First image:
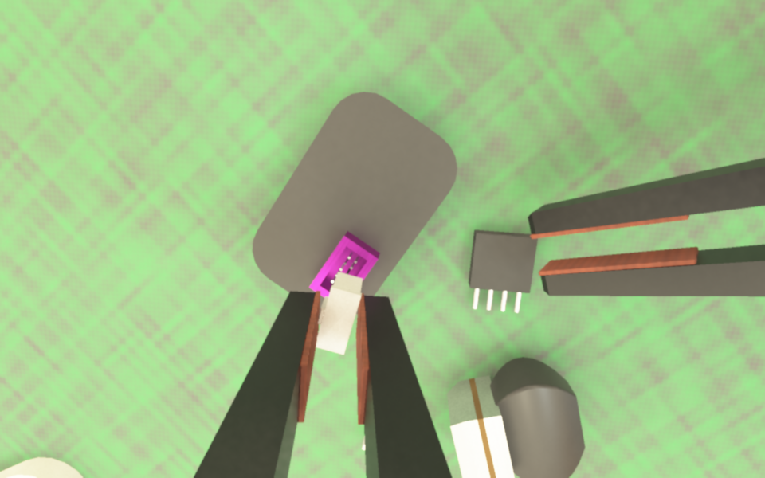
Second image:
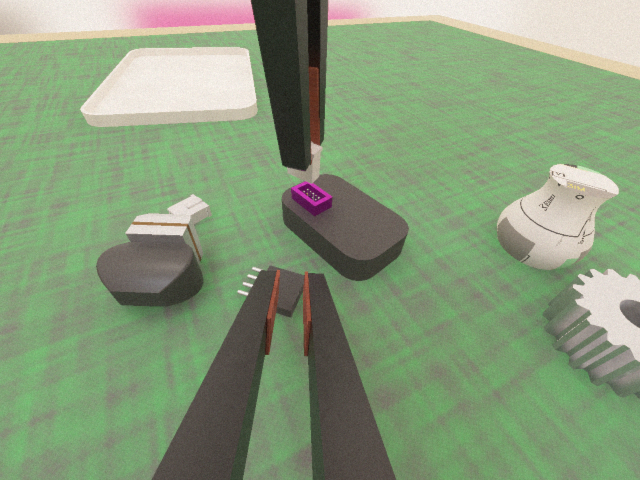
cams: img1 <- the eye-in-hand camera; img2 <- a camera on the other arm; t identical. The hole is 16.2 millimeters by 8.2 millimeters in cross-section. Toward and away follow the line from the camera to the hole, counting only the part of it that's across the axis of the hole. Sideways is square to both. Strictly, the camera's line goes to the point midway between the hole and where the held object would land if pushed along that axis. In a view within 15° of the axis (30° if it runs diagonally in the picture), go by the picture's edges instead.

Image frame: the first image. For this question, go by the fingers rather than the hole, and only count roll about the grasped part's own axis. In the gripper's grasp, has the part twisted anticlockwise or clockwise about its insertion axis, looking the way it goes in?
Clockwise

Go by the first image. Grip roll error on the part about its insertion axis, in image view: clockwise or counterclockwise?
clockwise

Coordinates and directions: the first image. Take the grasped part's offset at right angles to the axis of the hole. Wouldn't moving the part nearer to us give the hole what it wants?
Yes

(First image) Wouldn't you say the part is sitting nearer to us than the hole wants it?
No

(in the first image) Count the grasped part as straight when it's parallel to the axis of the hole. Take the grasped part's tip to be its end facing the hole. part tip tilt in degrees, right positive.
-3

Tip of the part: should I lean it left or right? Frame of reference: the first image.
Right.

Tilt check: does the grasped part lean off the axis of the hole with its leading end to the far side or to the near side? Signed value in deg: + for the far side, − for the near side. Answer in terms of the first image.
4

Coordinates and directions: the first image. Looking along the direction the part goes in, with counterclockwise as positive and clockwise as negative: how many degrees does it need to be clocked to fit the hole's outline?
-18°

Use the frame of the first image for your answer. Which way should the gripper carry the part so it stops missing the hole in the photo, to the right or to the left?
It should carry it to the left.
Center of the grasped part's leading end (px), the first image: [343, 298]
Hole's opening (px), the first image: [343, 273]
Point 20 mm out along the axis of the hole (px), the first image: [331, 294]
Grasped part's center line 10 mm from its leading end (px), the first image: [340, 310]
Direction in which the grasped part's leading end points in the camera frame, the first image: [0.00, -0.19, 0.98]
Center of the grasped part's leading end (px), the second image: [303, 175]
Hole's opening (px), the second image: [311, 192]
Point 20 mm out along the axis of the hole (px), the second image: [312, 161]
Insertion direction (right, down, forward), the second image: [-0.04, 0.71, 0.71]
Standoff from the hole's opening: 12 mm
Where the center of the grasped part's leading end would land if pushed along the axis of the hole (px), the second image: [303, 192]
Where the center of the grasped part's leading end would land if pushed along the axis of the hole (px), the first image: [349, 286]

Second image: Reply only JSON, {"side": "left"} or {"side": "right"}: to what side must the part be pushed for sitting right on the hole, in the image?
{"side": "right"}
